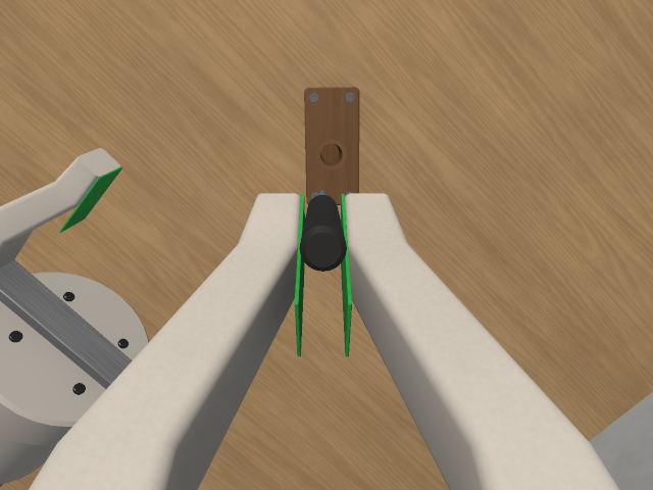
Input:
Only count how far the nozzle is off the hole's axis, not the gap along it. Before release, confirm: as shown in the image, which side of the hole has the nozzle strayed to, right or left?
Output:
Left
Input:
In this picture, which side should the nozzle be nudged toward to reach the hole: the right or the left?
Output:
It should be nudged toward the right.
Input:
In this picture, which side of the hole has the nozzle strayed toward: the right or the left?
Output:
It has strayed toward the left.
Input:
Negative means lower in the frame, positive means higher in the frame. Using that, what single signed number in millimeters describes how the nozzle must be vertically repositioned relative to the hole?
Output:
+11.6 mm
